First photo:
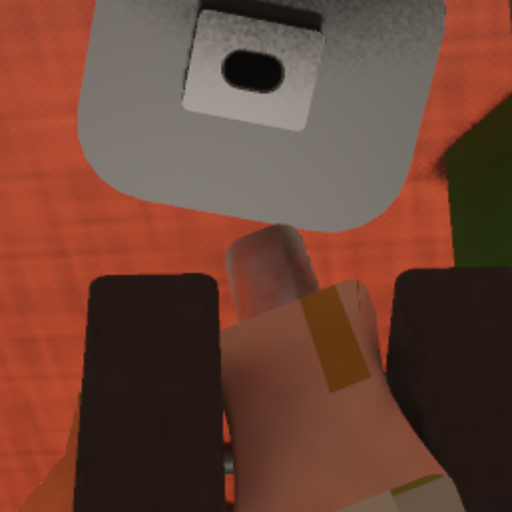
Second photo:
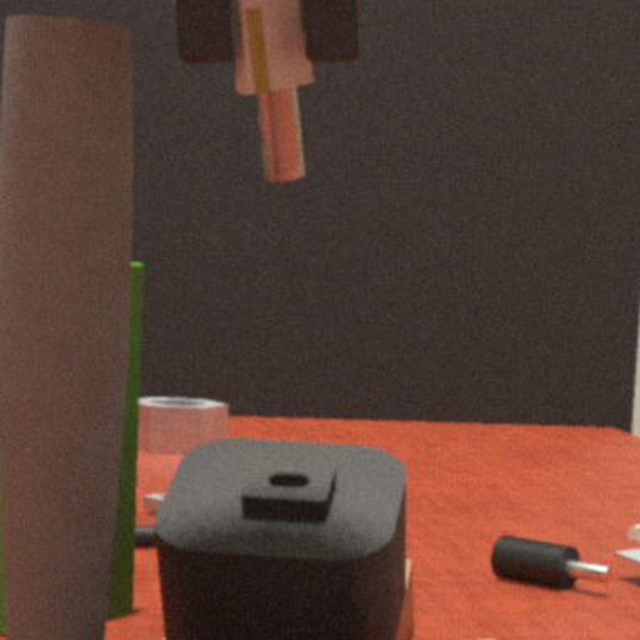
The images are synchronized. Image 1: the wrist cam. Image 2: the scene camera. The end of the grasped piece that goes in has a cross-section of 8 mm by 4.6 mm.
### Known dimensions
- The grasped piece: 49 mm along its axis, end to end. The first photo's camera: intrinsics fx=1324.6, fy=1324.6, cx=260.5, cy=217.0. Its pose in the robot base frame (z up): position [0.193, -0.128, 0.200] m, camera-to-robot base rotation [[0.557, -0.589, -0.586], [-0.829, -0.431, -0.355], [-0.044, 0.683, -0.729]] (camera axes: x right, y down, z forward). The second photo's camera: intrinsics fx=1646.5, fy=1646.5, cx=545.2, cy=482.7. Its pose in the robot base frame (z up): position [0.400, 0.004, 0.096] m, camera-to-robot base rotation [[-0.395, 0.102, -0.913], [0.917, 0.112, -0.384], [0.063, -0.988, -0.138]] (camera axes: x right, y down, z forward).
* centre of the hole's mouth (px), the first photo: (253, 71)
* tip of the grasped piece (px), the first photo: (263, 250)
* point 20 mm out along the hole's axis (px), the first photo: (259, 105)
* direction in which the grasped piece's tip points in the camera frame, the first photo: [-0.11, -0.35, 0.93]
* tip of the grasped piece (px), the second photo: (285, 176)
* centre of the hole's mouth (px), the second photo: (289, 479)
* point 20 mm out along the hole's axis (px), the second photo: (285, 400)
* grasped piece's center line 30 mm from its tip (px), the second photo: (269, 26)
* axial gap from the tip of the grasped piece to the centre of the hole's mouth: 70 mm
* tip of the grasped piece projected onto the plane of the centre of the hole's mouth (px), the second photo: (296, 475)
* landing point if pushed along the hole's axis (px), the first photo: (241, 82)
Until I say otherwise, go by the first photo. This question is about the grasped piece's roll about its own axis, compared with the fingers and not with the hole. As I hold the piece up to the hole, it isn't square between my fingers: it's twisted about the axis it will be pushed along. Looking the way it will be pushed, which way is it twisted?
Counterclockwise
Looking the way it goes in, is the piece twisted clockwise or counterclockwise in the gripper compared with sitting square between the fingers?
It's twisted counterclockwise in the gripper.
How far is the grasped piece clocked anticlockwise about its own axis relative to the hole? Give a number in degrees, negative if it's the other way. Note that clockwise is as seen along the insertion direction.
+33
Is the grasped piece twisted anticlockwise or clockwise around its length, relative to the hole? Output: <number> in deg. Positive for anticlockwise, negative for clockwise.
+33
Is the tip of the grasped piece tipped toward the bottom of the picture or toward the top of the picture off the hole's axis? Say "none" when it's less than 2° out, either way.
none
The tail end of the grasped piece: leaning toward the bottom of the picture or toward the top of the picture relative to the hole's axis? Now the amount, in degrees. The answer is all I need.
down, 1°
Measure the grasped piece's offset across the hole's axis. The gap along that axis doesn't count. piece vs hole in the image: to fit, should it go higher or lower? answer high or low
high
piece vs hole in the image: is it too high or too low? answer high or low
low
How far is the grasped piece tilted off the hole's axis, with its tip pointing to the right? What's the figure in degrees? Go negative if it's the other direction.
-4
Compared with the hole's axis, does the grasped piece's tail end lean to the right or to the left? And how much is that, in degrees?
right, 4°
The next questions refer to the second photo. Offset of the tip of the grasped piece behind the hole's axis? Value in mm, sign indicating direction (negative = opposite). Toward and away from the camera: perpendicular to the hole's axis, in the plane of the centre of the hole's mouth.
+2
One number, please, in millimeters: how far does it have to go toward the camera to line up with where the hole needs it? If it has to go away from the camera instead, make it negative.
+2 mm
